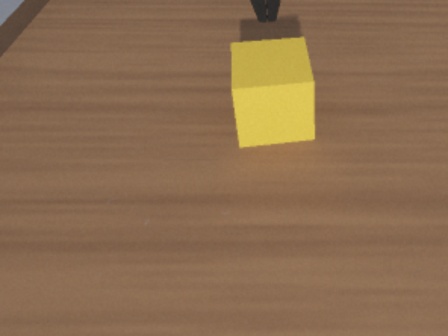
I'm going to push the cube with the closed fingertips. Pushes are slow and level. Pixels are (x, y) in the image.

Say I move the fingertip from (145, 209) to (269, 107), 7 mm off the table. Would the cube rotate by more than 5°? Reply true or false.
false
